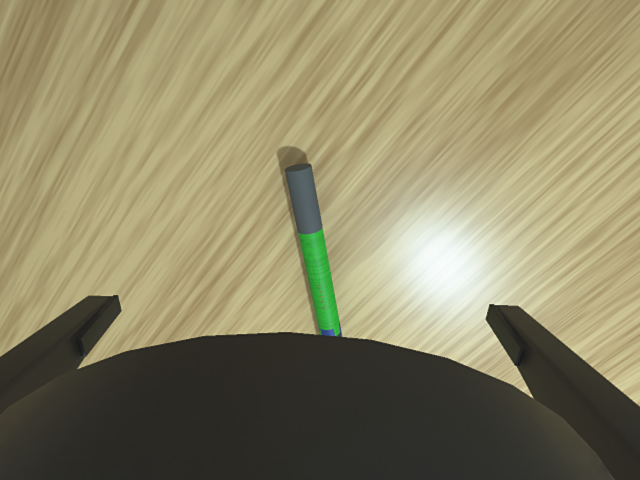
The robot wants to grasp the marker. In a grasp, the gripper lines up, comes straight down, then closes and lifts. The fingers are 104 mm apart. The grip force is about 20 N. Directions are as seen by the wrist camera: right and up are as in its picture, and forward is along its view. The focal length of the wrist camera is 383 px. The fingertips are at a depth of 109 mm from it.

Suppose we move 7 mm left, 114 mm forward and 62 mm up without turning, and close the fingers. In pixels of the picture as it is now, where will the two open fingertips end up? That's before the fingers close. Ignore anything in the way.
(211, 163) and (389, 168)

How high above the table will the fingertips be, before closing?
10 mm

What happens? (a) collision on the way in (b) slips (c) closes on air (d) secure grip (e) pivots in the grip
b

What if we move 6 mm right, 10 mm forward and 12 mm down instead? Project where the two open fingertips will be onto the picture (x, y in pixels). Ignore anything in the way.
(155, 335) and (491, 343)

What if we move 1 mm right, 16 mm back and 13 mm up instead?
(89, 258) and (518, 268)
